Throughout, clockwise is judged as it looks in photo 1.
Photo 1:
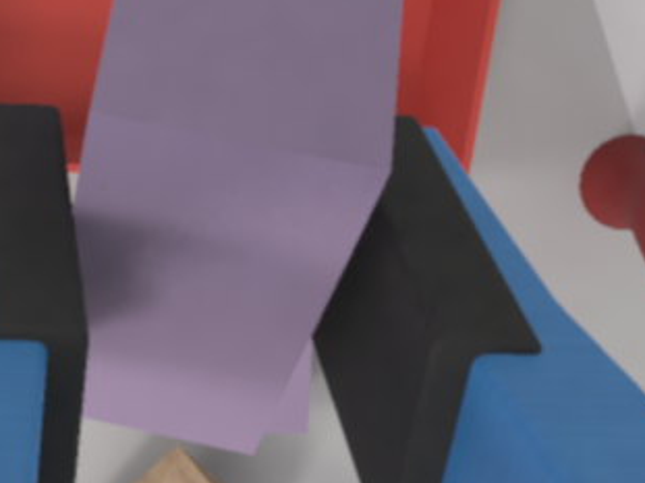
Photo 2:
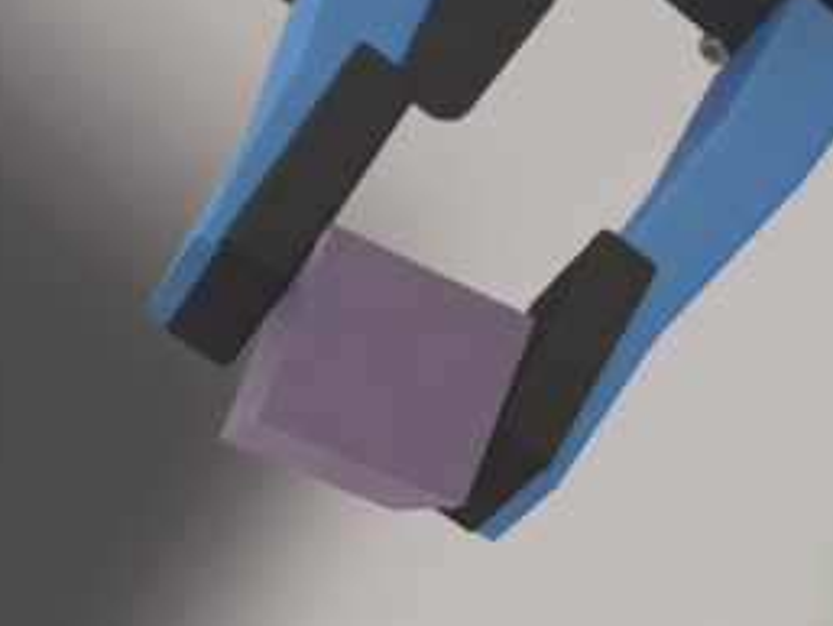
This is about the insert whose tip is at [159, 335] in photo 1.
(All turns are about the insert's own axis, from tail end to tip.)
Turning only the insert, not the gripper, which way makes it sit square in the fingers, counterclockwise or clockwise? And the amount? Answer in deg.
12 deg counterclockwise
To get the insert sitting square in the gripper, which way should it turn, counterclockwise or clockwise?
counterclockwise
